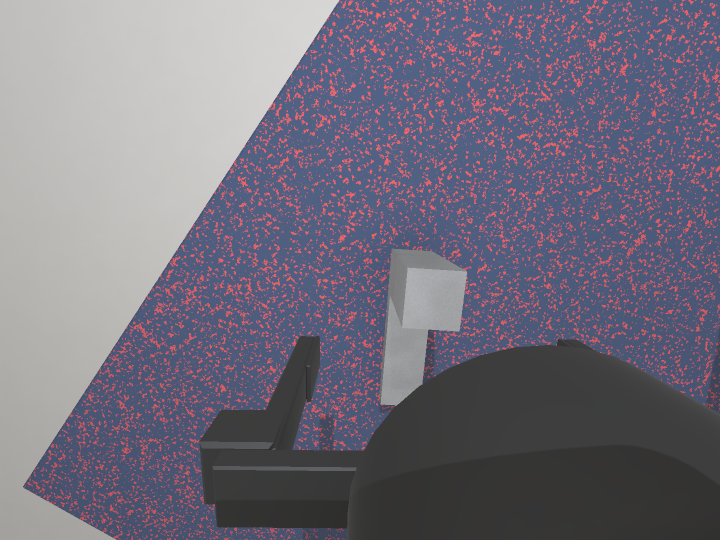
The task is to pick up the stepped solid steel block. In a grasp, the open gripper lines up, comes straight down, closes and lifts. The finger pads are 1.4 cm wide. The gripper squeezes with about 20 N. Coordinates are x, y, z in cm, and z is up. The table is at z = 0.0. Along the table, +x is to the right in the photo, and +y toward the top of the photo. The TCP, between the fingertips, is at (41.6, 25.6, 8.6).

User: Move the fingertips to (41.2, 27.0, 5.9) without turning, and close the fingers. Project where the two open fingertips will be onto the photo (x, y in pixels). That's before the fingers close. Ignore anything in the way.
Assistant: (317, 304) and (519, 306)

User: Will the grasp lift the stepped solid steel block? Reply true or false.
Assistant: true

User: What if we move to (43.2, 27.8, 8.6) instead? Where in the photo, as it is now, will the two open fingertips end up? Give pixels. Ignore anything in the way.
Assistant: (356, 304) and (597, 307)

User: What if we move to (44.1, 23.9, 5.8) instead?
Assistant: (372, 357) and (565, 359)

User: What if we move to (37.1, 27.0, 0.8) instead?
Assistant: (265, 283) and (422, 285)

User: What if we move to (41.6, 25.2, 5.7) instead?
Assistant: (327, 336) and (523, 338)

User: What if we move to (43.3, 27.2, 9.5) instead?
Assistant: (358, 322) and (613, 326)

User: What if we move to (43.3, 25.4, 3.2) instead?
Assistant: (358, 317) and (530, 319)

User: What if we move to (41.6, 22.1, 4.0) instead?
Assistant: (330, 372) and (503, 374)

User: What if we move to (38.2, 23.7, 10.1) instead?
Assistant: (234, 410) and (489, 413)
